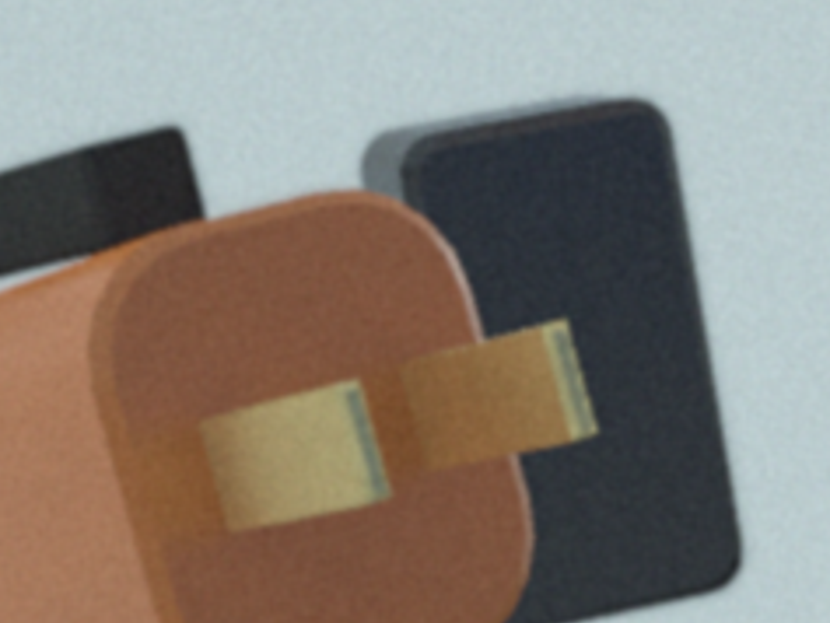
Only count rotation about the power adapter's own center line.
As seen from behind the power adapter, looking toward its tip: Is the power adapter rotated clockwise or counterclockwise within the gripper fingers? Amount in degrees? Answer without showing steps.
0°
